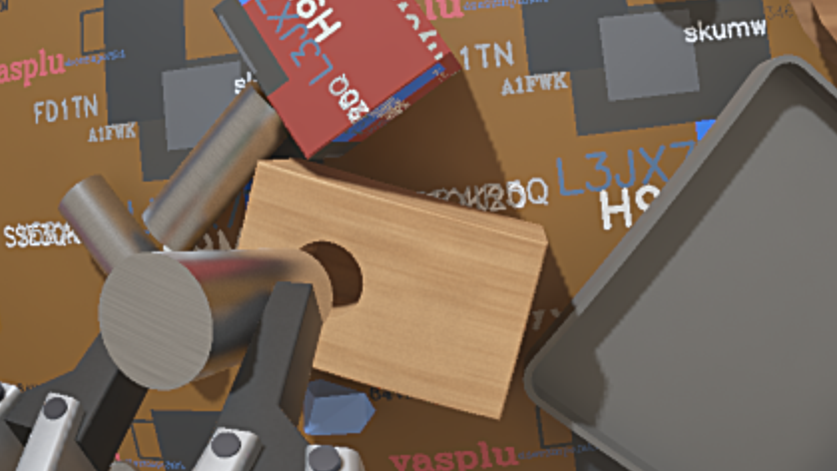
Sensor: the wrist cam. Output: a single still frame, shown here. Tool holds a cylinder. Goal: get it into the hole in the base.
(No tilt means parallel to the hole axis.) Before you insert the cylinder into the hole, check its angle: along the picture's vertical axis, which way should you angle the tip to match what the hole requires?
Up

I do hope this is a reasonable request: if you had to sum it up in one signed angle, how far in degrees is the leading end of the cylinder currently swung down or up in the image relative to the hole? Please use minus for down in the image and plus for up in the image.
-7°

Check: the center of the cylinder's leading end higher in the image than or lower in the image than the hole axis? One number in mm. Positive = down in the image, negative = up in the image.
-3.4

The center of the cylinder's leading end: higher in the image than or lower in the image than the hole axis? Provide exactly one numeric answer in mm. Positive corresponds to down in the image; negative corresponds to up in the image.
-3.4

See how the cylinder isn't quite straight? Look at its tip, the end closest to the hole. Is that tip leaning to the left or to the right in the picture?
Right

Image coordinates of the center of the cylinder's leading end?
(288, 294)

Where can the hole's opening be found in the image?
(324, 280)

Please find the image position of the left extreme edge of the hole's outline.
(286, 278)

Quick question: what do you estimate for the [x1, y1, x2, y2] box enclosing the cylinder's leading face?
[247, 248, 332, 339]

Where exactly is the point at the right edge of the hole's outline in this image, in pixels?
(363, 282)

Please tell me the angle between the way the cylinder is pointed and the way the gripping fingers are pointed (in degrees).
38 degrees

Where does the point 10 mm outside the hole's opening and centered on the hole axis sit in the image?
(314, 287)

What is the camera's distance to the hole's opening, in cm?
20.8 cm

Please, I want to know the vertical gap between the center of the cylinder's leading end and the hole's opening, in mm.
35.9 mm

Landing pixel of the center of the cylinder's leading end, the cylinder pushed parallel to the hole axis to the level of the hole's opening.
(327, 268)
